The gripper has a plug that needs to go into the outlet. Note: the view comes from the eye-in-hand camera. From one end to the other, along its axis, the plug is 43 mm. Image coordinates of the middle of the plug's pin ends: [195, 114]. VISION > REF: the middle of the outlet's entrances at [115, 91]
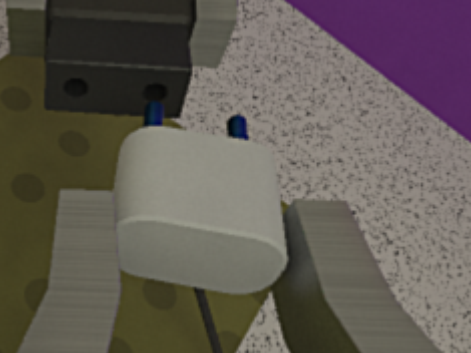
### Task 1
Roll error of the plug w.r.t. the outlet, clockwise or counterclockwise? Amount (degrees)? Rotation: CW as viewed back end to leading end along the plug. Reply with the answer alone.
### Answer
2.0 degrees clockwise

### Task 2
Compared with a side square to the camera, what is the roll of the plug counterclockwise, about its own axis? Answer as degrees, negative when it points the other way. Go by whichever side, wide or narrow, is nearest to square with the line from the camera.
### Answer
-14.2

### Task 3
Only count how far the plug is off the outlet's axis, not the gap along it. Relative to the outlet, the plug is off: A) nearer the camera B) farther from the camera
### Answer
B

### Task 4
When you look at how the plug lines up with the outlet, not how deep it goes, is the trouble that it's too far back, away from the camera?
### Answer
Yes

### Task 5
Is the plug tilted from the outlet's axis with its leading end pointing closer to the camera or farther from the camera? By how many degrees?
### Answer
4.7 degrees farther

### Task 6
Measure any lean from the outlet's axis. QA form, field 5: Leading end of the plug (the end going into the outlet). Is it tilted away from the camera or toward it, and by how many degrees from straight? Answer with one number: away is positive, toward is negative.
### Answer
4.7°

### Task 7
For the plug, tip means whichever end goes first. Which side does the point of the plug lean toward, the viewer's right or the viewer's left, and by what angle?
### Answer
The viewer's right, 5.1°

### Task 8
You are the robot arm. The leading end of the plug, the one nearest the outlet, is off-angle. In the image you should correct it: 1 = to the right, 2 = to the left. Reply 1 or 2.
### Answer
2

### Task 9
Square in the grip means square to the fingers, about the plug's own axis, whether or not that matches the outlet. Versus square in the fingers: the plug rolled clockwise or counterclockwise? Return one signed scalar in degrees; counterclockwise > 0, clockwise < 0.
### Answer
-0.5
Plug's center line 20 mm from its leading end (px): [194, 172]
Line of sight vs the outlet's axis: 38.4 degrees
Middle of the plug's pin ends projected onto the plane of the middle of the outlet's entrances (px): [193, 97]
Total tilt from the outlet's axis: 6.9 degrees
